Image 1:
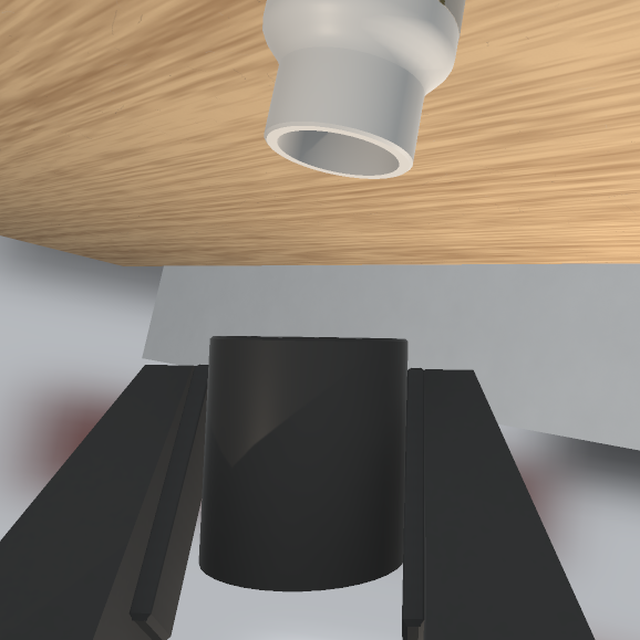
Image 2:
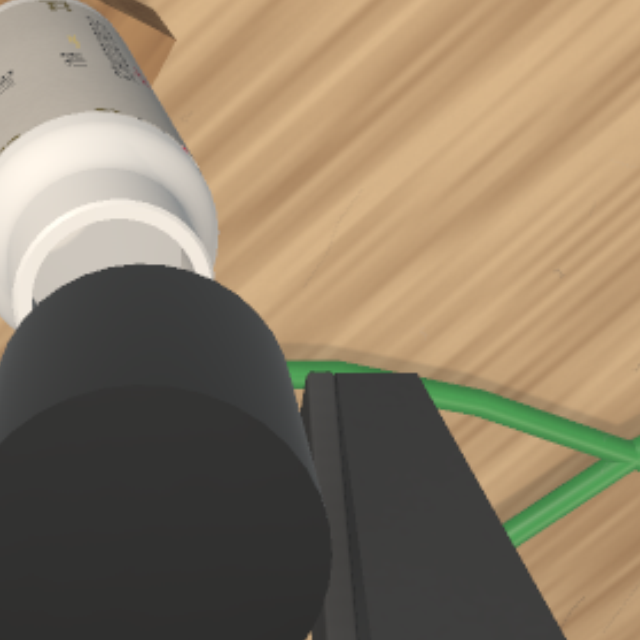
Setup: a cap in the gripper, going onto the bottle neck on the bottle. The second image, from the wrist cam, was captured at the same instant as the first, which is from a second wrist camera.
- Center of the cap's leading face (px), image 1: (310, 337)
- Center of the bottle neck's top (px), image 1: (338, 154)
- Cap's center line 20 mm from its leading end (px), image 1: (305, 517)
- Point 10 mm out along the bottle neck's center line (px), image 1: (323, 234)
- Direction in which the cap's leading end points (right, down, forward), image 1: [0.02, -0.99, 0.13]
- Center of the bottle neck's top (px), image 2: (115, 298)
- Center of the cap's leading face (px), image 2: (143, 406)
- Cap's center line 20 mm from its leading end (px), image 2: (143, 530)
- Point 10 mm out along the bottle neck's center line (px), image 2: (131, 345)
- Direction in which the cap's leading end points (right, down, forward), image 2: [0.00, -0.34, 0.94]
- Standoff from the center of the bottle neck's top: 2.2 cm
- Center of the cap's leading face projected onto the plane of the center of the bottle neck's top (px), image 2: (106, 294)
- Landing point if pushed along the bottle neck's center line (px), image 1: (345, 157)
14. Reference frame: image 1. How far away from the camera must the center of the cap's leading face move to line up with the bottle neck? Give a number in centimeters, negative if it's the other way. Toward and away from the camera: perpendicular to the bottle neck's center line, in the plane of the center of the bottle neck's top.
0.0
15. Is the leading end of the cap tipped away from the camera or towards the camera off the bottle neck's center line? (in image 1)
Towards
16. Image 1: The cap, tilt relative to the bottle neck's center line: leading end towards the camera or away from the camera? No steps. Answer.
Towards
